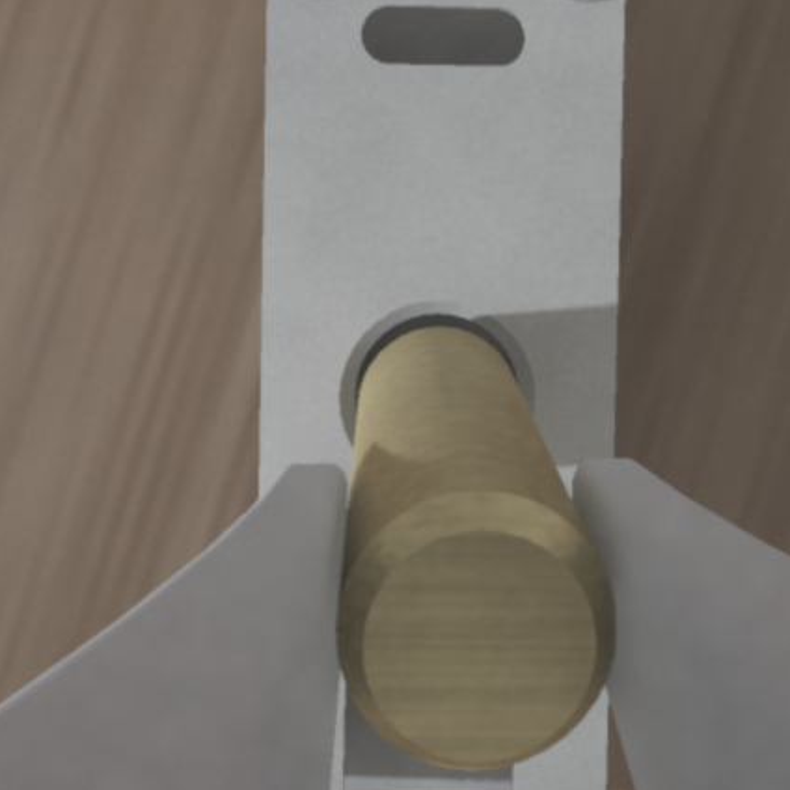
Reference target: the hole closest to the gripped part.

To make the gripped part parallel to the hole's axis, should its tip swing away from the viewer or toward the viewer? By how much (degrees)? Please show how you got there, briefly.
Tip at [438, 401]
50 mm back along its center line: [473, 609]
If it were straight, that would be at [466, 612]
The difference has a component of 1.6 px toward the viewer
At about 13.01 px/mm, that's 1.6 / 13.01 = 0.1 mm
Its rear end leans asin(0.1 / 50) = 0° that way
Final answer: 0°
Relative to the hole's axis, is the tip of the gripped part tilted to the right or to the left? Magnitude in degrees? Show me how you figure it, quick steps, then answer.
Tip at [438, 401]
50 mm back along its center line: [473, 609]
If it were straight, that would be at [466, 612]
The difference has a component of 7.8 px to the right
At about 13.18 px/mm, that's 7.8 / 13.18 = 0.6 mm
Its rear end leans asin(0.6 / 50) = 1° that way, so its tip points to the left
Final answer: left, 1°
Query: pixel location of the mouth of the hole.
[437, 398]
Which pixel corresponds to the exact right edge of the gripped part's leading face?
[500, 392]
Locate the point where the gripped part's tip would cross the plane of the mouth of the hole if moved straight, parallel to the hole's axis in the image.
[437, 396]
